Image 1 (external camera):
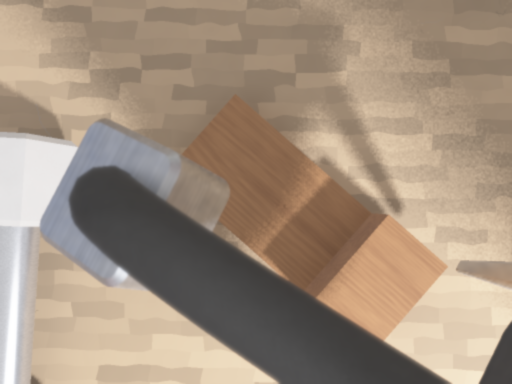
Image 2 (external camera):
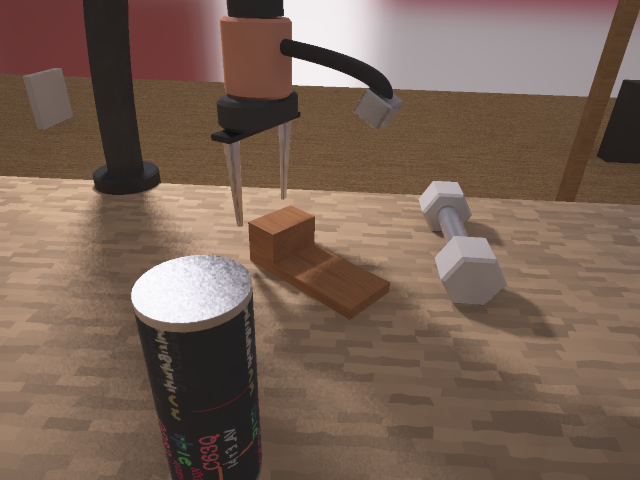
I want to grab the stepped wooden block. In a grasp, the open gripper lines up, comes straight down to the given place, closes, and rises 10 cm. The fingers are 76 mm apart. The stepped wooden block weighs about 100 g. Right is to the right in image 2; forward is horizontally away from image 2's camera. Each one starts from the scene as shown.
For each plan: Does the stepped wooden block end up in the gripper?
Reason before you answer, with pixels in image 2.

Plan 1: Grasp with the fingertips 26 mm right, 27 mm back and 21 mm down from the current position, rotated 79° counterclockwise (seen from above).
Open fingertips: (261, 229) and (312, 253)
Their height above the table: 20 mm
Way in: clear.
The fingers overlap it by 27 mm from their tips.
Width at the pads: 38 mm
Once gripped, the pads press on it head-on.
Weight: about 100 g
Center of mass: (300, 253), 29 mm horizontally from the middle of where it's gripped
The pads can hold that.
Answer: Yes.

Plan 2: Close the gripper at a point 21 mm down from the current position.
Open fingertips: (243, 242) and (282, 215)
Their height above the table: 20 mm
Way in: clear.
Between the pads: nothing. They close 6 mm to the side of it.
Answer: No.

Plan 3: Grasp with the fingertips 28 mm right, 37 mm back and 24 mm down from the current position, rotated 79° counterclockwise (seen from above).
Open fingertips: (261, 235) and (313, 260)
Their height above the table: 16 mm
Way in: clear.
The fingers overlap it by 30 mm from their tips.
Width at the pads: 37 mm
Once gripped, the pads press on it head-on.
Weight: about 100 g
Center of mass: (300, 253), 29 mm horizontally from the middle of where it's gripped
The pads can hold that.
Answer: Yes.

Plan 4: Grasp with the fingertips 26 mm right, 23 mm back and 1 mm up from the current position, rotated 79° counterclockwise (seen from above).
Open fingertips: (260, 209) and (312, 232)
Their height above the table: 42 mm
Way in: clear.
The fingers overlap it by 4 mm from their tips.
Width at the pads: 37 mm
Once gripped, the pads press on it head-on.
Weight: about 100 g
Center of mass: (300, 253), 29 mm horizontally from the middle of where it's gripped
The pads can hold that.
Answer: Yes.

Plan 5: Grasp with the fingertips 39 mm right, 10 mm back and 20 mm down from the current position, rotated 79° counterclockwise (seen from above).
Open fingertips: (273, 222) and (324, 244)
Their height above the table: 21 mm
Way in: clear.
The fingers overlap it by 26 mm from their tips.
Width at the pads: 37 mm
Once gripped, the pads press on it head-on.
Weight: about 100 g
Center of mass: (300, 253), 35 mm horizontally from the middle of where it's gripped
The pads can hold that.
Answer: Yes.
